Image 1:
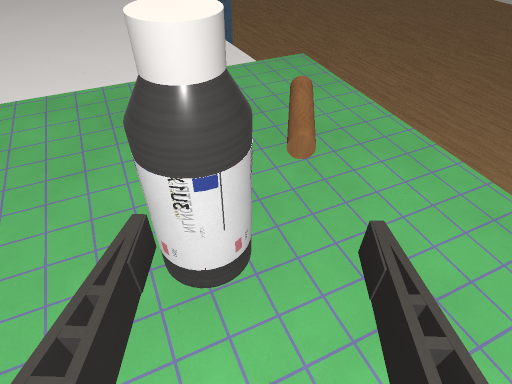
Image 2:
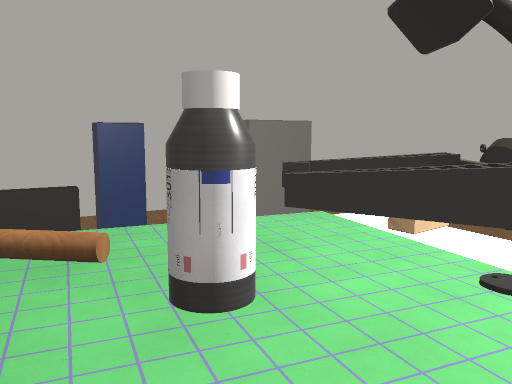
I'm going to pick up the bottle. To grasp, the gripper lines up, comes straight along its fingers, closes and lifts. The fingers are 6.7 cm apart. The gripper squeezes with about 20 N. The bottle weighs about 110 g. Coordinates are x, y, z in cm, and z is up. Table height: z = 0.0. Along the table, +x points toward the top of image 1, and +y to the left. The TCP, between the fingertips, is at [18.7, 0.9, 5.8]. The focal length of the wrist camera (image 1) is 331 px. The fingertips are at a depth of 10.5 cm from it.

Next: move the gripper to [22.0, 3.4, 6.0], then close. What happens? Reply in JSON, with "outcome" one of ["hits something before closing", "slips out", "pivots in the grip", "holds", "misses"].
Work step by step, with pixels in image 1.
Open fingertips: [107, 160] and [281, 164]
Their height above the table: 6.0 cm
Way in: clear.
The fingers overlap it by 1.9 cm from their tips.
Width at the pads: 4.3 cm
Once gripped, the pads press on it about 10° from head-on.
Weight: about 110 g
Center of mass: [198, 177]
The pads can hold that.
Answer: {"outcome": "holds"}
